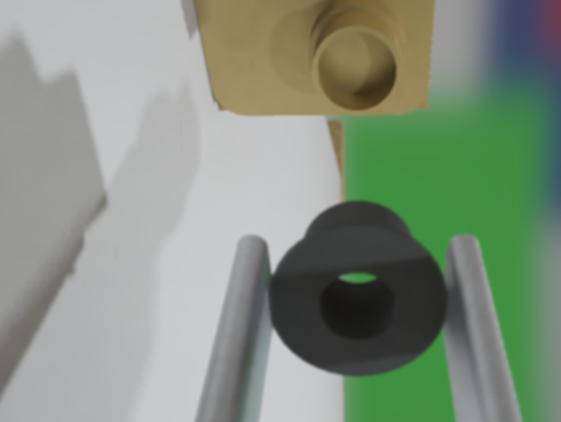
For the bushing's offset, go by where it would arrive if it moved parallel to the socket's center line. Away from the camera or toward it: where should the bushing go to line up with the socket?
Toward it
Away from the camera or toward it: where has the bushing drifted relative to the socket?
Away from it
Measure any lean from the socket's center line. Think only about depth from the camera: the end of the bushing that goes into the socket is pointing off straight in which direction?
Away from the camera
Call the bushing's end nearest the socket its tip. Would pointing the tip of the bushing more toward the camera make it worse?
No
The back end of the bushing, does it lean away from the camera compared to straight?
No
